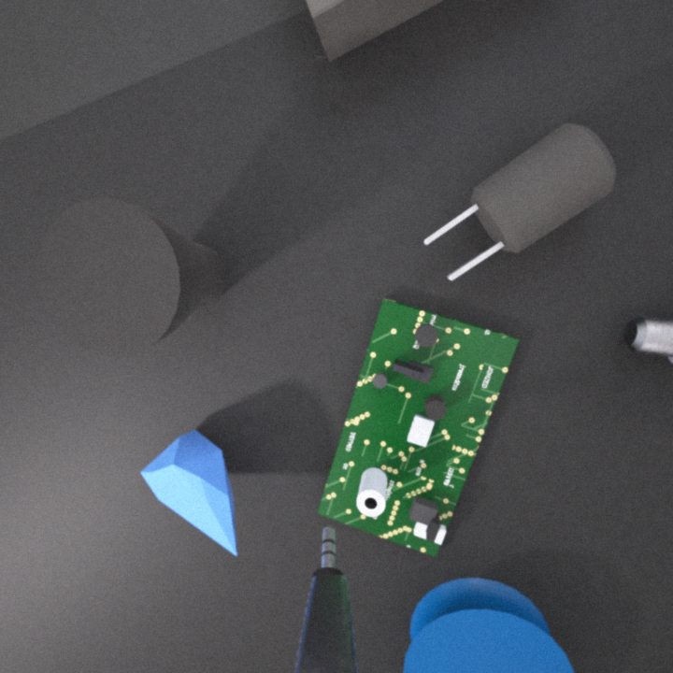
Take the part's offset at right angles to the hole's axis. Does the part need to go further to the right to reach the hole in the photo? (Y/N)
Y
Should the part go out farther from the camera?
No
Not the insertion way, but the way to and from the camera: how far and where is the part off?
2.2 mm too far from the camera
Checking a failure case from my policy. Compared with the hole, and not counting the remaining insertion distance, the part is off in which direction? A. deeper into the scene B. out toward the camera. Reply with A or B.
A
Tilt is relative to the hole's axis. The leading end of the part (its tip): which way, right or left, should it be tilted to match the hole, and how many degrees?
Right, 11.8°
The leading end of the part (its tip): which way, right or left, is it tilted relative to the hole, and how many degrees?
Left, 11.8°
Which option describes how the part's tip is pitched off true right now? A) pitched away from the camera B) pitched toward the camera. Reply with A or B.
B
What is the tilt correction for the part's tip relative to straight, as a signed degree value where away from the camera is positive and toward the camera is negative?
+15.8°
